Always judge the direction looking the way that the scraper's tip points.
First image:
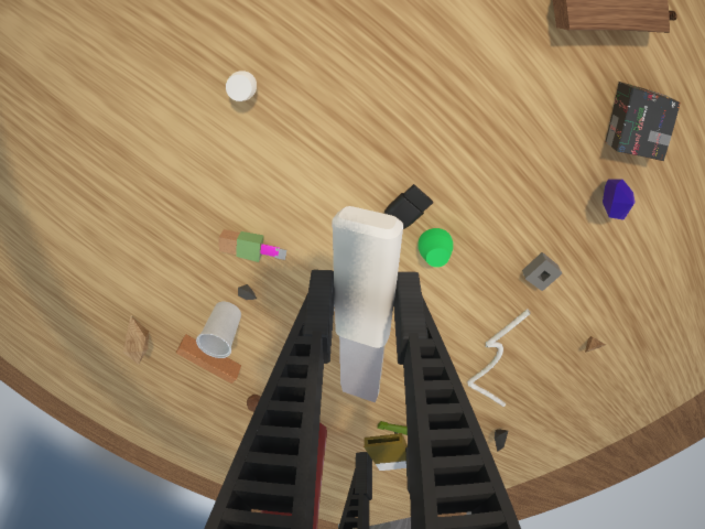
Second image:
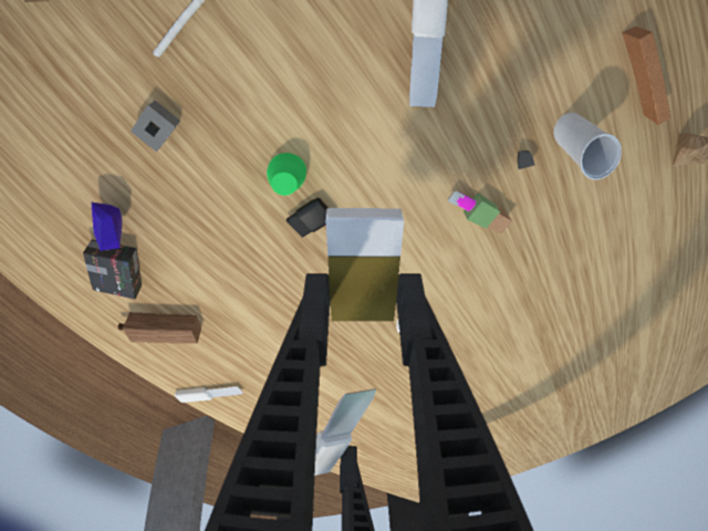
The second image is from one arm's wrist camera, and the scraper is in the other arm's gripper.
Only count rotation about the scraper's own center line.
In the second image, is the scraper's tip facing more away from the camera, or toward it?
Toward
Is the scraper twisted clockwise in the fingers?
Yes
